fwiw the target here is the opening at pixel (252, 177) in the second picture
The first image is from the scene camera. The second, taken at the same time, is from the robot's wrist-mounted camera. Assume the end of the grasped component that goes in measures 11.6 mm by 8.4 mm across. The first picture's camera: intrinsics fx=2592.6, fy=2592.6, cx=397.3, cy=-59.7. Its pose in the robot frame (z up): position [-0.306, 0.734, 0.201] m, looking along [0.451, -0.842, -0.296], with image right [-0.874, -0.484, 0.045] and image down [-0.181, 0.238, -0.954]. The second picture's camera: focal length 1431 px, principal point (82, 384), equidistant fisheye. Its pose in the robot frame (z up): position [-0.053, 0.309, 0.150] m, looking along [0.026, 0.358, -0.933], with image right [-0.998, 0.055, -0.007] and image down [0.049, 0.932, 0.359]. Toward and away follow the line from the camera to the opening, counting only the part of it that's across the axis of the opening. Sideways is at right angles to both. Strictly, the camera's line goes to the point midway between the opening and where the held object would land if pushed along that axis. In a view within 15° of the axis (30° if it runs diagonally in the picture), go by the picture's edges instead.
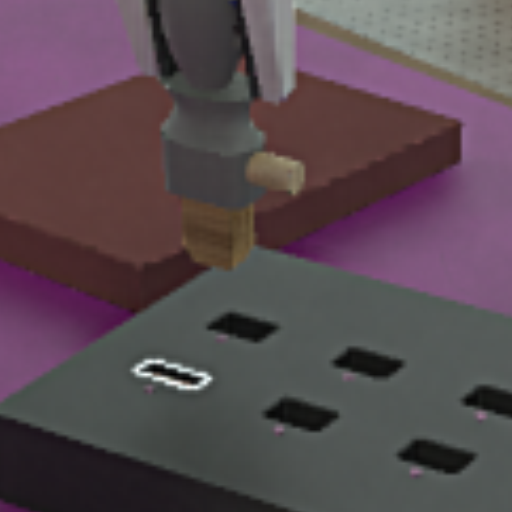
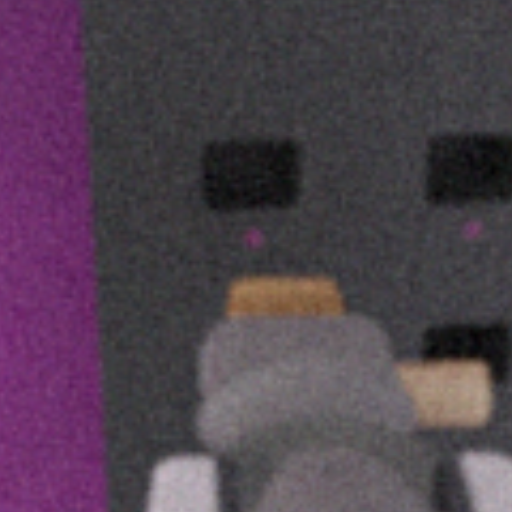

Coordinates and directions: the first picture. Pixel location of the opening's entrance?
(243, 326)
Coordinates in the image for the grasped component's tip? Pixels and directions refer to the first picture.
(220, 258)
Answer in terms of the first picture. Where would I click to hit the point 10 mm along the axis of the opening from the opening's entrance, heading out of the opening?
(244, 278)
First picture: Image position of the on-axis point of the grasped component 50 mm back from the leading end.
(205, 14)
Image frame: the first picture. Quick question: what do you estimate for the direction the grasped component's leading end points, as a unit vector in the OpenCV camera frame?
[0.03, 0.92, 0.39]
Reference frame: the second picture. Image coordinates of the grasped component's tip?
(278, 303)
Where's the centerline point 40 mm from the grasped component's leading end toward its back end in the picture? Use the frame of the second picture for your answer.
(328, 499)
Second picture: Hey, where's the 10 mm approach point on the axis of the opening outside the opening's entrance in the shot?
(261, 197)
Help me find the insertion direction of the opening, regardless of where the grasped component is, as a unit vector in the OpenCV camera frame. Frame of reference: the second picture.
[0.01, -0.36, 0.93]
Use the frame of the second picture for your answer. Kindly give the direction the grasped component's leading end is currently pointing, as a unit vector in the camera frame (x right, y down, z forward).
[0.01, -0.47, 0.88]
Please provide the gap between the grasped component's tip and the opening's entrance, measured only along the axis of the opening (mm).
18 mm
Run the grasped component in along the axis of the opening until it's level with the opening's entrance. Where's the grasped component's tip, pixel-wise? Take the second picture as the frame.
(260, 258)
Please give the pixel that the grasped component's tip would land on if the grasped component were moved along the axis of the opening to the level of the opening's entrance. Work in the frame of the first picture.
(217, 347)
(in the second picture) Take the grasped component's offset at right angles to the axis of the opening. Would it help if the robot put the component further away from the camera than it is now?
No
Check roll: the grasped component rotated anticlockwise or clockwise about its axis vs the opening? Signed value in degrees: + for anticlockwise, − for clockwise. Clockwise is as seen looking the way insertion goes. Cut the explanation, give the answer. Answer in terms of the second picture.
-2
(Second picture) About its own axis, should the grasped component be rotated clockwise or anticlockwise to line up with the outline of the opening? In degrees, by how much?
anticlockwise, 2°
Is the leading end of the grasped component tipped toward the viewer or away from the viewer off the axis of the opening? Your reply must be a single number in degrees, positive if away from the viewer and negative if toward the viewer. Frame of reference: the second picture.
-6
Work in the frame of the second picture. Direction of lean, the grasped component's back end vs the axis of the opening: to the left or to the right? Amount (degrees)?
left, 3°
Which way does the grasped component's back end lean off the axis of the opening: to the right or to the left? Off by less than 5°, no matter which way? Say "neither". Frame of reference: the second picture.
neither
